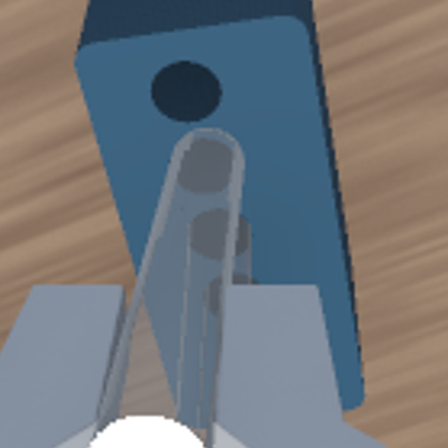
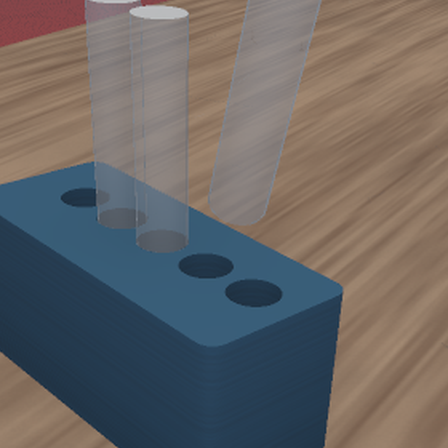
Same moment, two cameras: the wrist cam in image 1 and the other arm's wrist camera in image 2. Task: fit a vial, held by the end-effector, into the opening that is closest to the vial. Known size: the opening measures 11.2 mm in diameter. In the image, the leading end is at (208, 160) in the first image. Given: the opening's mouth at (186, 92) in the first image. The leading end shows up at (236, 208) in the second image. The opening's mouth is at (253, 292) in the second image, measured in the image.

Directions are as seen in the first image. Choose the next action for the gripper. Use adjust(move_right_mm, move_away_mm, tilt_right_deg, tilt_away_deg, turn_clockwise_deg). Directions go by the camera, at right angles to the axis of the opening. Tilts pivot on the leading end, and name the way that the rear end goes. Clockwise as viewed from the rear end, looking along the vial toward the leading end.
adjust(-4.1, -1.0, 3, 14, 0)
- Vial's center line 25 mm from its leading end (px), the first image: (196, 224)
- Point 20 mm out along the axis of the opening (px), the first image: (180, 162)
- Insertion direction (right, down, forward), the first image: [-0.02, -0.62, 0.78]
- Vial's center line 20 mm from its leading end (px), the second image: (259, 107)
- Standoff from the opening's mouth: 17.4 mm
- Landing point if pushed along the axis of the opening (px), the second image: (232, 294)
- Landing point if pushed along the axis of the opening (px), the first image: (211, 99)

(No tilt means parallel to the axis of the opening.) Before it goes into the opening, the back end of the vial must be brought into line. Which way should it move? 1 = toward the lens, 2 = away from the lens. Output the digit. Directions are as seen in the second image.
2
